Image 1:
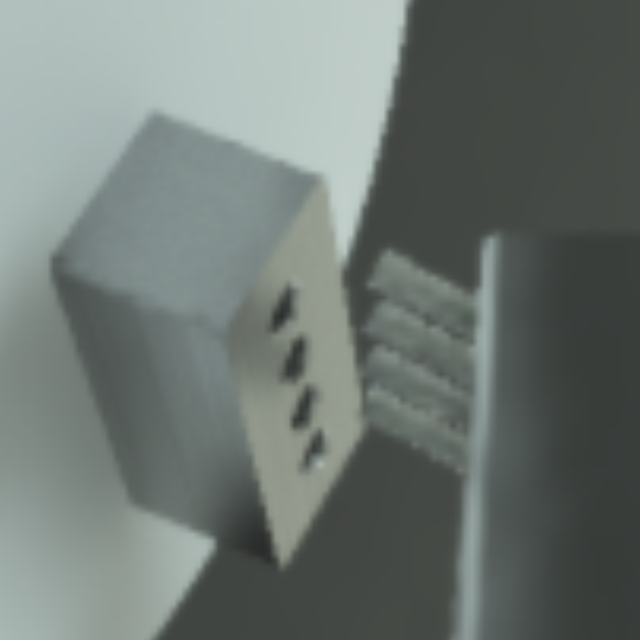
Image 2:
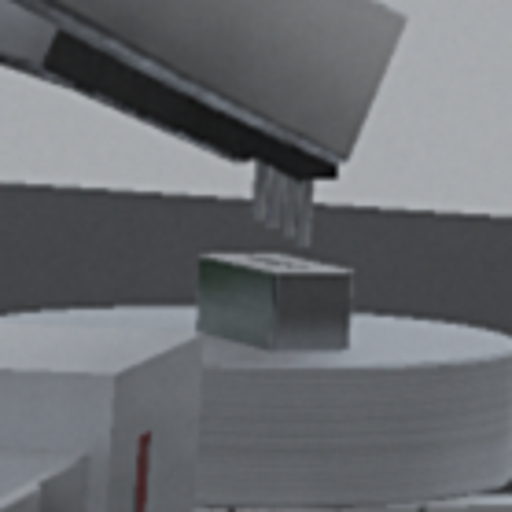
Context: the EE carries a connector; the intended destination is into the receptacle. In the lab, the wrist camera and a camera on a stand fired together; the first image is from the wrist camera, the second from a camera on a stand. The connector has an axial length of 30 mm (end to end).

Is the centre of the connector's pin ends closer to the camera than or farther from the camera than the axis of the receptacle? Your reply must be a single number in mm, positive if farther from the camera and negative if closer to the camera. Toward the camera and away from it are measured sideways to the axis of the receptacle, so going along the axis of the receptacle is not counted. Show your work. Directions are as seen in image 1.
Image 1: tip at [372, 338], receptacle at [301, 385]
Image 2: tip at [279, 231], receptacle at [276, 263]
Let g be the gap along the axis, d the offset away from image 1's camera, and s the offset downward in image 1
s ≈ -3.9 mm
In image 1 it looks 2.6 mm out along the axis: 0.95 g + 0.32 d = 2.6
In image 2 it looks 0.2 mm across the axis (right is positive): 0.77 d - 0.64 s = 0.2
Solving: g = 3.7 mm, d = -3.0 mm
So: -3.0
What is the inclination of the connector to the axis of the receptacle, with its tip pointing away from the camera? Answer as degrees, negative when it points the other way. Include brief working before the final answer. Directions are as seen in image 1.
Tip at [372, 338]
10 mm back along its center line: [532, 423]
If it were straight, that would be at [537, 404]
The difference has a component of 4.5 px farther from the camera
At about 4.27 px/mm, that's 4.5 / 4.27 = 1.1 mm
Its tail end leans asin(1.1 / 10) = 6° that way, so its tip points closer to the camera
So: -6
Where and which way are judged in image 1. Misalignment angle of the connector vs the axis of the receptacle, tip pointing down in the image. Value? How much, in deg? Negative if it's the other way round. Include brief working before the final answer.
Tip at [372, 338]
10 mm back along its center line: [532, 423]
If it were straight, that would be at [537, 404]
The difference has a component of 19.3 px down in the image
At about 18.4 px/mm, that's 19.3 / 18.4 = 1.0 mm
Its tail end leans asin(1.0 / 10) = 6° that way, so its tip points up in the image
So: -6
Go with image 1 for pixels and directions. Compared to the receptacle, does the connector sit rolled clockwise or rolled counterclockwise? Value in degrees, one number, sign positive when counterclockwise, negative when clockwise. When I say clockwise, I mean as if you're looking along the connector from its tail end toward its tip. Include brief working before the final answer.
Across its tip, its midline runs from [363, 352] to [381, 324]
Matched to the receptacle, that would run from [363, 352] to [381, 324]
So it's rolled about 0°
So: 0
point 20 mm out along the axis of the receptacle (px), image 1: [624, 516]
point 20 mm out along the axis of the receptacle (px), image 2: [285, 110]
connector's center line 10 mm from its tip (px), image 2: [285, 157]
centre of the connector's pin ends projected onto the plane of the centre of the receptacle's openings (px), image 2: [278, 260]
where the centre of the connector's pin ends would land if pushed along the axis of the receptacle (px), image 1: [311, 313]
